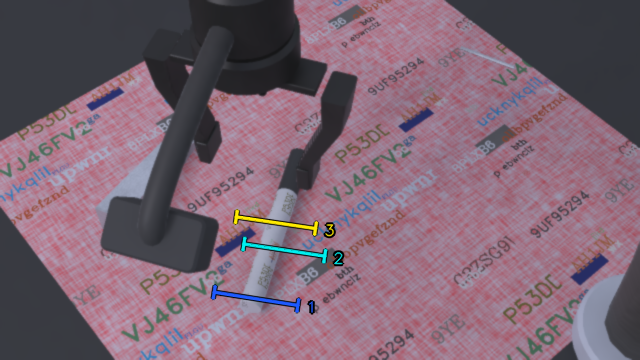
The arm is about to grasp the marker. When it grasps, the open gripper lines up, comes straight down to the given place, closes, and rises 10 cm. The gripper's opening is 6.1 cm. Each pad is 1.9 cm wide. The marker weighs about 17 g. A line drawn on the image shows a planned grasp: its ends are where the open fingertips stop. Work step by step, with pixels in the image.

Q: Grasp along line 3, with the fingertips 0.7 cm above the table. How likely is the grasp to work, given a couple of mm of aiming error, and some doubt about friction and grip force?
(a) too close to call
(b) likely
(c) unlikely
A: Open fingertips: (236, 216) and (315, 228)
Way in: clear.
The fingers overlap it by 0.9 cm from their tips.
Width at the pads: 1.6 cm
Once gripped, the pads press on it head-on.
Weight: about 17 g
Center of mass: (276, 226), 0.3 cm horizontally from the middle of where it's gripped
The pads can hold that.
Answer: b
